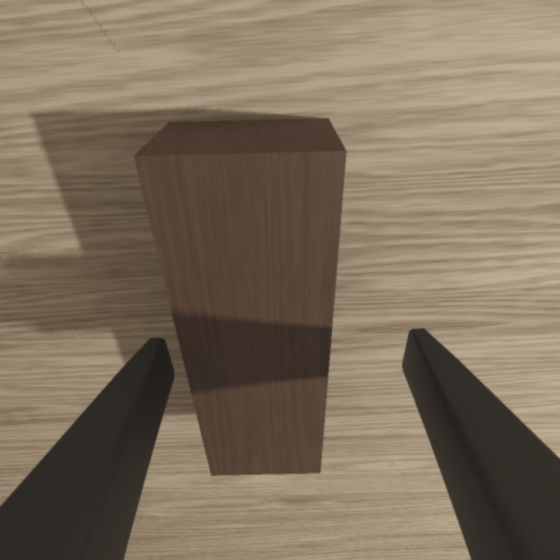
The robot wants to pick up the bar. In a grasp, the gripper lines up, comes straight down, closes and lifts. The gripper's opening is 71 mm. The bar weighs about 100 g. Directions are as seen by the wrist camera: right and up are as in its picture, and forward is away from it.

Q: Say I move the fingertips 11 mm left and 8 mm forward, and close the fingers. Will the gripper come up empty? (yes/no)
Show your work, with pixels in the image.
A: Open fingertips: [143, 349] and [361, 342]
Their height above the table: 22 mm
Way in: clear.
The fingers overlap it by 9 mm from their tips.
Width at the pads: 43 mm
Once gripped, the pads press on it head-on.
Weight: about 100 g
Center of mass: [258, 330], 1 mm horizontally from the middle of where it's gripped
The pads can hold that.
Answer: no

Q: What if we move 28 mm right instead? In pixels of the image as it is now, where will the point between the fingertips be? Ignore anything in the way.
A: [381, 351]

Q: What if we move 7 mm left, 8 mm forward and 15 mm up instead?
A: [264, 301]

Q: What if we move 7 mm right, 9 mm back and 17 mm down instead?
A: [314, 419]

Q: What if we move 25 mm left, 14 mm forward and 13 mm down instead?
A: [214, 383]

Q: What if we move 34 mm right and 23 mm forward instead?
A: [379, 339]

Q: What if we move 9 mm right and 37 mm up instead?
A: [317, 229]
